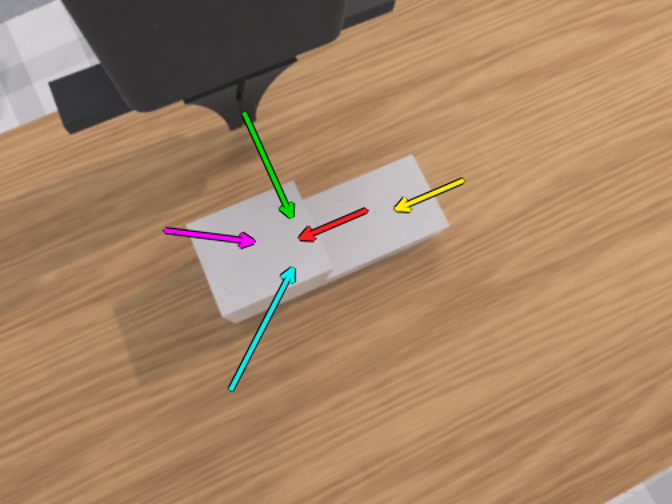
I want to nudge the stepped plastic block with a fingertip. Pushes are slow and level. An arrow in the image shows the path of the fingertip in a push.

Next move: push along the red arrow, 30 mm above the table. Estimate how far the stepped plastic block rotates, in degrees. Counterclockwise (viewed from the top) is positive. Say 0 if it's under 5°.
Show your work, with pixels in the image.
The push goes from [365, 210] to [301, 237].
In the image, it goes mostly left.
The center of mass is at [299, 244]. Projected to the push's height, it's at [301, 237].
The push's line passes through the center of mass.
Pushing left, through the center of mass, slides it with almost no turn.
Answer: 0
